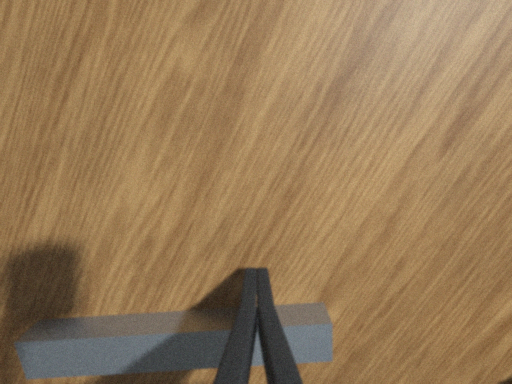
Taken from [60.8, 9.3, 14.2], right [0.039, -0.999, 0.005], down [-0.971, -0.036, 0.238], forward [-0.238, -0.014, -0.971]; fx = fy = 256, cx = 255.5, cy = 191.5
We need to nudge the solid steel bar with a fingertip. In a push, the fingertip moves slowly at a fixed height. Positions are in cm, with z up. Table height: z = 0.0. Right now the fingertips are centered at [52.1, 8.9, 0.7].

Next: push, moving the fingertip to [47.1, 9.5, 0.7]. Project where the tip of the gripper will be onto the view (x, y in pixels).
[243, 349]

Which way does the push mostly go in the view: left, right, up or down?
down

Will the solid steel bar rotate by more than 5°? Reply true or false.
true
